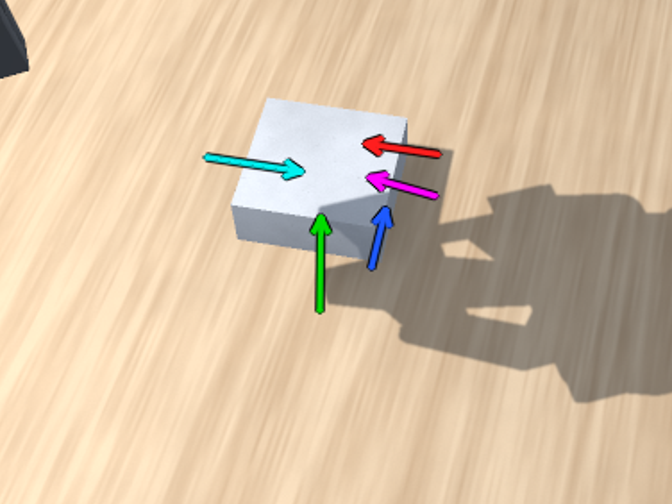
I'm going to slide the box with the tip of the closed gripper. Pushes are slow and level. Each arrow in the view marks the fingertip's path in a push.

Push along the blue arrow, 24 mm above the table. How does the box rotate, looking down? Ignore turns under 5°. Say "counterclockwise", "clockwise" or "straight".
counterclockwise
